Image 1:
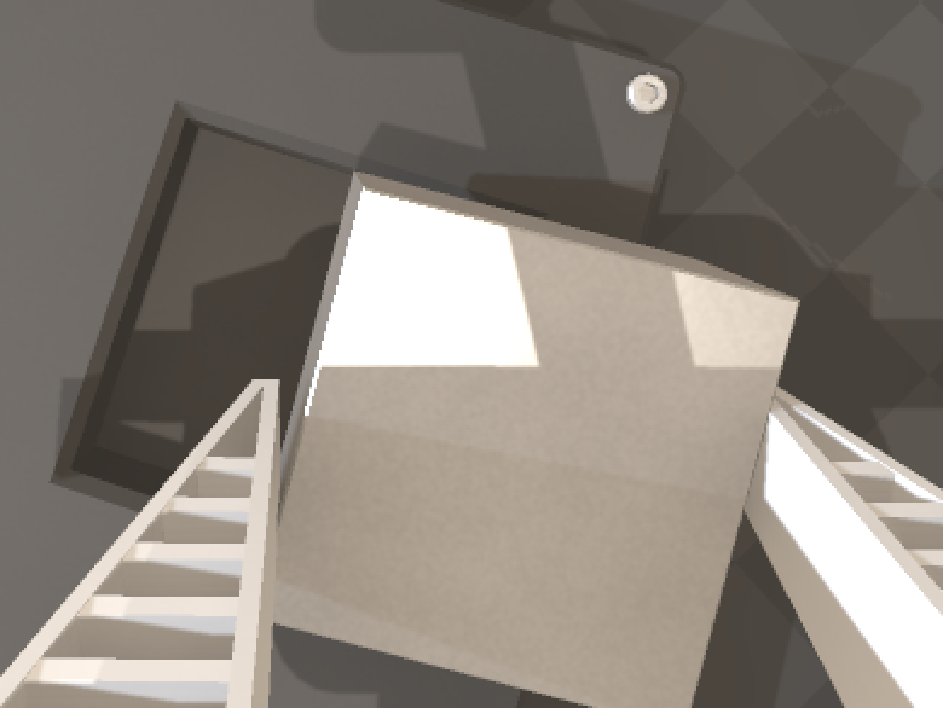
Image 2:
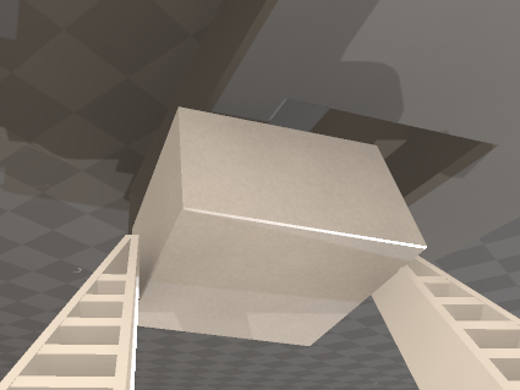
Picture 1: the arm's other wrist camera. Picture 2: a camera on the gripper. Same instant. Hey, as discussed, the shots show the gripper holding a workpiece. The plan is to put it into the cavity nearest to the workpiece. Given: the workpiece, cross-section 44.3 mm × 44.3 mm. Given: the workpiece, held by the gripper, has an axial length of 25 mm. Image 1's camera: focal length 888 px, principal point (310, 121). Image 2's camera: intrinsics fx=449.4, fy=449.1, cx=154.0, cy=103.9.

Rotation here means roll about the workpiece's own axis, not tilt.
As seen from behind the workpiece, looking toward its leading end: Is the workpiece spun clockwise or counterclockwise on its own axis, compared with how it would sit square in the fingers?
Clockwise
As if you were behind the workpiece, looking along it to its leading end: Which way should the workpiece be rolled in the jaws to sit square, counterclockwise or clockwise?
Counterclockwise
